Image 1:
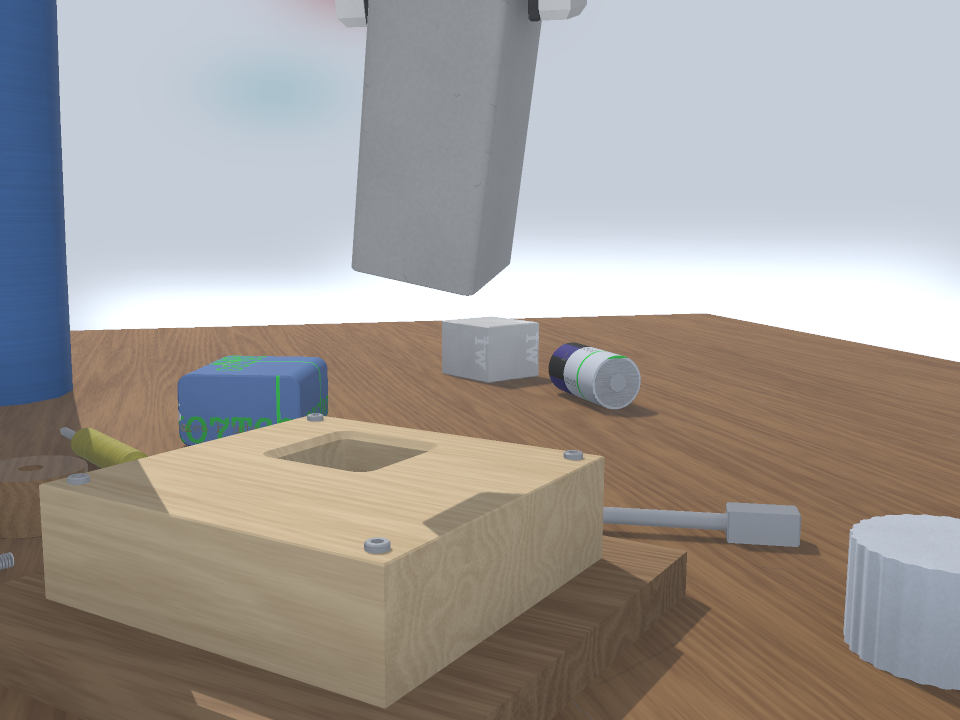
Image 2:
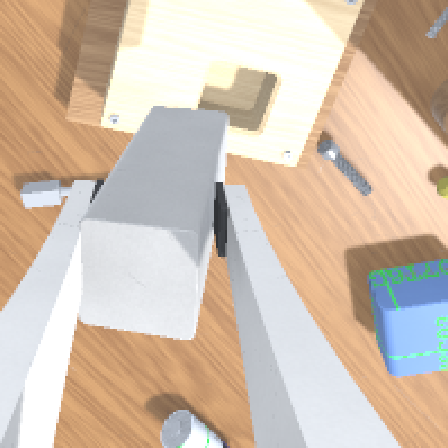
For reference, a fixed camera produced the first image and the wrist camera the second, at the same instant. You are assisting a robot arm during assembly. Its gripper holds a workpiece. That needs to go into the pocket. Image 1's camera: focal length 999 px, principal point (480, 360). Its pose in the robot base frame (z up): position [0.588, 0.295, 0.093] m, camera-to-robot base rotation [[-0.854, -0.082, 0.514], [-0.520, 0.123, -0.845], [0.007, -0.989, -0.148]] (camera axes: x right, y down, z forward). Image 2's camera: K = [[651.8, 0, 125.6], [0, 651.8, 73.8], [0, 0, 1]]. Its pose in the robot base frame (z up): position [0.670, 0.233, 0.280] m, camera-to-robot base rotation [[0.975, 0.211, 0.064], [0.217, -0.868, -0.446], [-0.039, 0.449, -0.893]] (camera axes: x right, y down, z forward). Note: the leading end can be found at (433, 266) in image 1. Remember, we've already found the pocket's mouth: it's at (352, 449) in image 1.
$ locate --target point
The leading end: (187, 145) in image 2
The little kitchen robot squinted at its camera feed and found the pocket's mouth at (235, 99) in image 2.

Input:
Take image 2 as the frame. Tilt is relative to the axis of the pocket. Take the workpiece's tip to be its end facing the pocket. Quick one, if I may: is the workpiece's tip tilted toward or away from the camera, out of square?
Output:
Away
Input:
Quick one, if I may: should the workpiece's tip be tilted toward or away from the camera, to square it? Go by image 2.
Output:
Toward
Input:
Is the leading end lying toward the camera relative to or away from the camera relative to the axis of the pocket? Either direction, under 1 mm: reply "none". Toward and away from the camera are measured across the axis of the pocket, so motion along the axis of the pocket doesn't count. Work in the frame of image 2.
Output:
Toward
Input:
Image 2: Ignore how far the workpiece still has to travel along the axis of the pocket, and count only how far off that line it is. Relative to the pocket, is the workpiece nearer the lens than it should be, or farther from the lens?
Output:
Nearer
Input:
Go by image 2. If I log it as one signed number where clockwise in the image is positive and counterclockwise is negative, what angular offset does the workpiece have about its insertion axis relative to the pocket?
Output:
-13°
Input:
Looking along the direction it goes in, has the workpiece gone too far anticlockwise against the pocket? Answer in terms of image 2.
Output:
Yes
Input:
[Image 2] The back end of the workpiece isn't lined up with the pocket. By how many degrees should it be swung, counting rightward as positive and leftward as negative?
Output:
+8°
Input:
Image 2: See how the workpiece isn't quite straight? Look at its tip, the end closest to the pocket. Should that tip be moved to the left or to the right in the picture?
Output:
Left
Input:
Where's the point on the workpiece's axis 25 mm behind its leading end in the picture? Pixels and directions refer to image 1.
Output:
(444, 154)
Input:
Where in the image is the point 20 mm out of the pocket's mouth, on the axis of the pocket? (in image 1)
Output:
(351, 367)
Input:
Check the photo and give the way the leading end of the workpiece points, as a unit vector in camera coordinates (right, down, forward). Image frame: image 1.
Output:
[-0.11, 0.91, 0.39]
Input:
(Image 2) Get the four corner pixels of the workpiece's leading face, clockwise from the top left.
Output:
(150, 104), (229, 111), (224, 185), (148, 177)
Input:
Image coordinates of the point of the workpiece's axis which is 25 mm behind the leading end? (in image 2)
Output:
(177, 171)
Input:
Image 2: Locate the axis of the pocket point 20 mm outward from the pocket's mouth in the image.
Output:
(241, 123)
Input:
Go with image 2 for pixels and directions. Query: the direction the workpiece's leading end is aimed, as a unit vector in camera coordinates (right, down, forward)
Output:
[0.22, -0.24, 0.94]
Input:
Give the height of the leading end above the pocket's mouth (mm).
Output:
45
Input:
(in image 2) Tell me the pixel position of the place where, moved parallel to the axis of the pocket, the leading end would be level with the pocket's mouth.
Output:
(182, 87)
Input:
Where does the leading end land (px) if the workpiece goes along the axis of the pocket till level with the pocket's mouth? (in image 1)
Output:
(433, 462)
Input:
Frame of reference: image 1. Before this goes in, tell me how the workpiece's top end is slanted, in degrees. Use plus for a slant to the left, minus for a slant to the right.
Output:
-5°
